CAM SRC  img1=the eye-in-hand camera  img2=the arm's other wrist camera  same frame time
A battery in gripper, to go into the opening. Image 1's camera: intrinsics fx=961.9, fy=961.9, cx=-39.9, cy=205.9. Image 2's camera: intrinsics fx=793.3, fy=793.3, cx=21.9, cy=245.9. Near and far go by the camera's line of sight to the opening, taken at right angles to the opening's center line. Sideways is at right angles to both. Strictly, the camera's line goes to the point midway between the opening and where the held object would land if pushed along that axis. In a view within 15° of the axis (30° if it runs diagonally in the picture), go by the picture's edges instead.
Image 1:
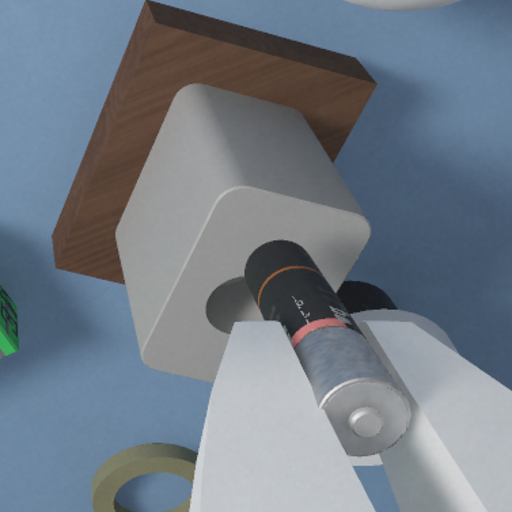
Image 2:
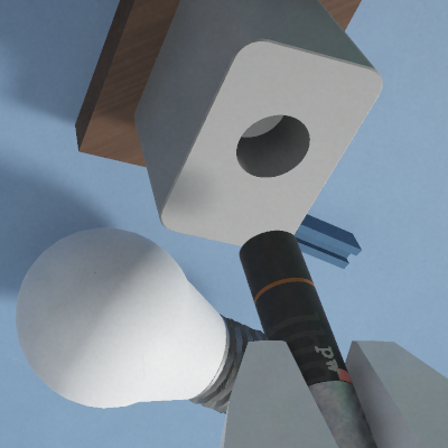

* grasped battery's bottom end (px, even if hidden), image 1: [277, 269]
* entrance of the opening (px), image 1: [243, 305]
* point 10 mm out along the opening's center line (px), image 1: [257, 343]
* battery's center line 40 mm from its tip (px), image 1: [353, 401]
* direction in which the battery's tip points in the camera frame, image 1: [0.08, -0.33, 0.94]
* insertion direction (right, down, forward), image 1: [0.02, -0.54, 0.84]
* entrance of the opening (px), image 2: [272, 147]
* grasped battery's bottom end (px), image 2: [267, 247]
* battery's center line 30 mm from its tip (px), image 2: [319, 393]
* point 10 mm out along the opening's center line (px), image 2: [288, 177]
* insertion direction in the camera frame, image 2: [-0.02, -0.62, 0.79]
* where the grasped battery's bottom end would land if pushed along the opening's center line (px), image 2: [253, 215]
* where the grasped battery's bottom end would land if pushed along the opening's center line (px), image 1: [262, 234]

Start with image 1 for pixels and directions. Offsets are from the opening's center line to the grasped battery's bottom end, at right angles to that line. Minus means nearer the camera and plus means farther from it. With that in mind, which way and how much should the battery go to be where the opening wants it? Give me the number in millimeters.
+13.3 mm

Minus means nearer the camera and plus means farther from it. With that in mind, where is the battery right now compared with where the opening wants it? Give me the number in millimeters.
-13.3 mm

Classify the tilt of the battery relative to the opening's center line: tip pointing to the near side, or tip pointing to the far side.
far side

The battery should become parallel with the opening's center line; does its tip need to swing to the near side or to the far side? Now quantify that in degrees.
near side, 13.5 deg

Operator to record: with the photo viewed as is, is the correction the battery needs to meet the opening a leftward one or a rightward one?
Leftward
